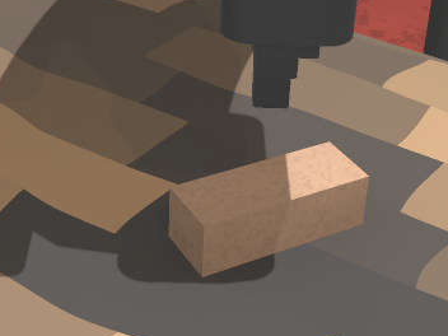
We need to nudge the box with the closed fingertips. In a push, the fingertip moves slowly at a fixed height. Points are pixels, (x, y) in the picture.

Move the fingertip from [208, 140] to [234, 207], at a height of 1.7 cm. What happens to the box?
It slides, and turns counterclockwise by about 35° (seen from above).
